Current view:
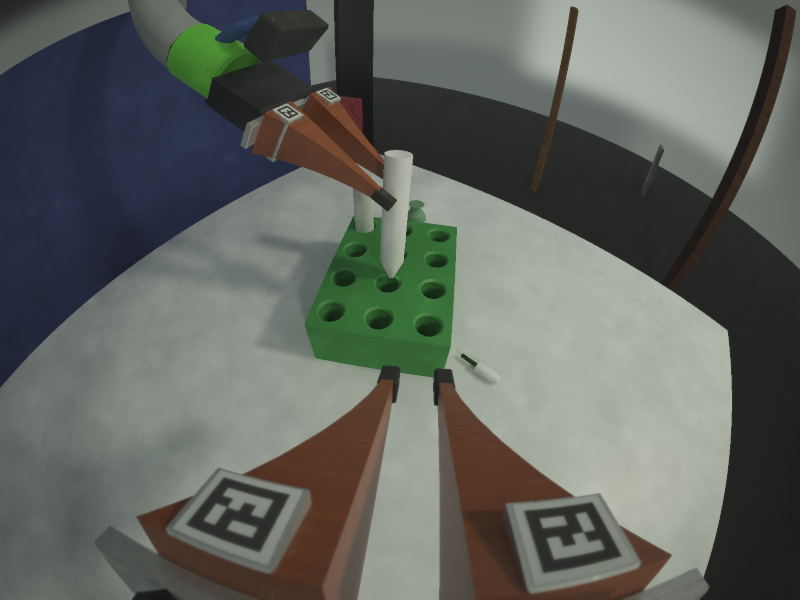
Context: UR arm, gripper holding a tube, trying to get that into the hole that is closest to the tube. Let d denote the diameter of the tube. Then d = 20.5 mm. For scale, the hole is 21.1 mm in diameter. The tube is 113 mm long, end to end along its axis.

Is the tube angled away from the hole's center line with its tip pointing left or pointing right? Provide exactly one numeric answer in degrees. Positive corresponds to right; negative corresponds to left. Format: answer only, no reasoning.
-2

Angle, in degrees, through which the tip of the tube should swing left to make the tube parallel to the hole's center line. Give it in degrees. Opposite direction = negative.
-2

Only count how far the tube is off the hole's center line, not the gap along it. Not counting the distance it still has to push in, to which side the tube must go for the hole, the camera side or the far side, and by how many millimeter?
To the camera side, 6.3 mm.

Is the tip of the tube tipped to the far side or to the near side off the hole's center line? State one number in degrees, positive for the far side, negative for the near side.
-6

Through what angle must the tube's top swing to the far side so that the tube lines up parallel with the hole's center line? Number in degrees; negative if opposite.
-6
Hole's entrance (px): [387, 282]
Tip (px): [390, 276]
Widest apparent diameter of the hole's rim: 24 px
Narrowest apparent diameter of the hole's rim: 17 px
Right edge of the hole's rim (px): [399, 282]
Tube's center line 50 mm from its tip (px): [393, 228]
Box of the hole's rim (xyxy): [375, 274, 399, 291]
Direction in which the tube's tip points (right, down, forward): [-0.07, 0.74, 0.67]
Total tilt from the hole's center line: 6°
